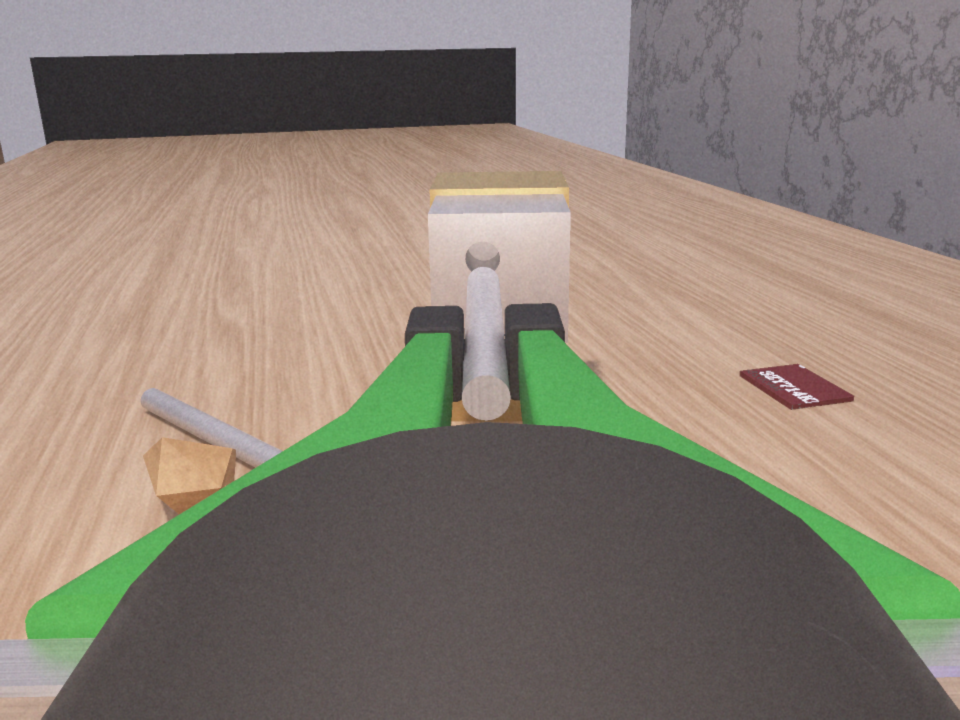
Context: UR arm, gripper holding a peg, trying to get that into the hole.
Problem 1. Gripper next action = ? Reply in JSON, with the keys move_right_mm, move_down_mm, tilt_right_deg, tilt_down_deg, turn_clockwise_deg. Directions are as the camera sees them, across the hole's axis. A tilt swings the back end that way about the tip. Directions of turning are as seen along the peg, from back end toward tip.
{"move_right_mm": -0.6, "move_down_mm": -0.8, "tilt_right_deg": -2, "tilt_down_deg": 1, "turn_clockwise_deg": 0}
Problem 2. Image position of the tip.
(483, 282)
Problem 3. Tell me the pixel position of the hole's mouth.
(482, 258)
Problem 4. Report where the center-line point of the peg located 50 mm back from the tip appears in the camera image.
(484, 348)
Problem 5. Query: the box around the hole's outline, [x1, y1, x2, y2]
[465, 241, 499, 275]
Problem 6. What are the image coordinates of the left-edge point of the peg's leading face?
(467, 282)
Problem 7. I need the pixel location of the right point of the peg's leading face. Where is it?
(499, 282)
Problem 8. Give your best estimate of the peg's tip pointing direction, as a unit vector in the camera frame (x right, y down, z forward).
[0.00, -0.33, 0.94]
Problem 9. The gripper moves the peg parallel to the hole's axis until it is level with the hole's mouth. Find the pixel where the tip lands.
(484, 261)
